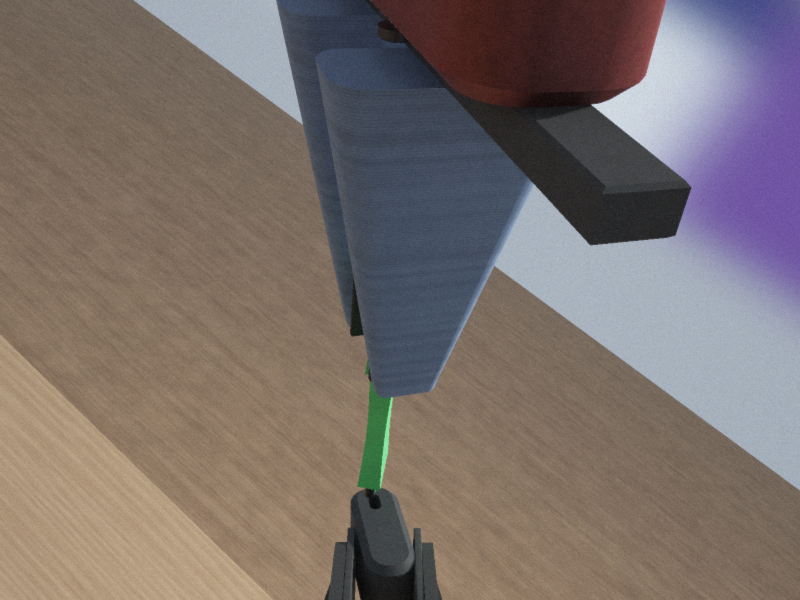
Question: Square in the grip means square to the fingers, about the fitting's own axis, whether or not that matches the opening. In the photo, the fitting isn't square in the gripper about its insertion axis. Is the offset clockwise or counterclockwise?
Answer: Clockwise

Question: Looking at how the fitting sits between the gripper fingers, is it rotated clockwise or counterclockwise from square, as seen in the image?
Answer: Clockwise

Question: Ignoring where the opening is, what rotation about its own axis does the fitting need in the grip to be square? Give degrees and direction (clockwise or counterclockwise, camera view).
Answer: 25° counterclockwise

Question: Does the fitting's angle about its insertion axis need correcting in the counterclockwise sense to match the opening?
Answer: Yes.

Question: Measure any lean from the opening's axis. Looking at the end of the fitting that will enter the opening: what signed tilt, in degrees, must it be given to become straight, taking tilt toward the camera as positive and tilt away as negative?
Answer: 9°

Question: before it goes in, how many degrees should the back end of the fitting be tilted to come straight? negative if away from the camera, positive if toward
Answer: -9°

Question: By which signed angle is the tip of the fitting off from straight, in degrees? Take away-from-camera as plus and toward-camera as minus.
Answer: +9°

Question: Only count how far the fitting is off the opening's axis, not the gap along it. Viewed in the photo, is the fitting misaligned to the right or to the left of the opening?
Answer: Left

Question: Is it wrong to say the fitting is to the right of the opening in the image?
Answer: Yes

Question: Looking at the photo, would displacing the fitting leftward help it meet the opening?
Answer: No

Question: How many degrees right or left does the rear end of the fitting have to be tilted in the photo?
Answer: 4° left.

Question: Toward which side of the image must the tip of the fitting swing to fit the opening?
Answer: Right
